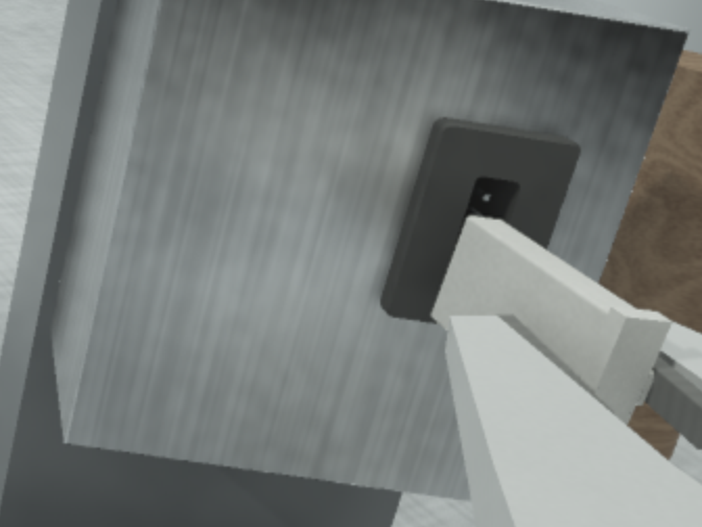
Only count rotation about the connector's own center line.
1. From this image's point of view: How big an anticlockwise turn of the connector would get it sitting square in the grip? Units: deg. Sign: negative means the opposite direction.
+12.3
